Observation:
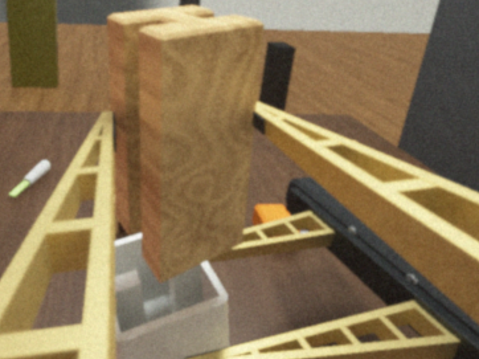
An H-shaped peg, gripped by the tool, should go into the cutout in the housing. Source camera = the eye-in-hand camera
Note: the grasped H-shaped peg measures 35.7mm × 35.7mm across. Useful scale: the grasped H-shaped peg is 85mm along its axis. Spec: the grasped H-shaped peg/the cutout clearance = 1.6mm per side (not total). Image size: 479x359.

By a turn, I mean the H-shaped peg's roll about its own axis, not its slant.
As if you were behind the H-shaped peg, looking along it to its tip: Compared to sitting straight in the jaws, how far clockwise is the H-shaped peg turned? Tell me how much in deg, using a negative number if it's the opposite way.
-23.0
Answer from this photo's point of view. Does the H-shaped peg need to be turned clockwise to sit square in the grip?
yes
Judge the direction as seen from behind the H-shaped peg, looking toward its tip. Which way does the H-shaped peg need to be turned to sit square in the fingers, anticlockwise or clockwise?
clockwise
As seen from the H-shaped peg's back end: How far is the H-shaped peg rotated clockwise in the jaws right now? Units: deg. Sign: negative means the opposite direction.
-23.0
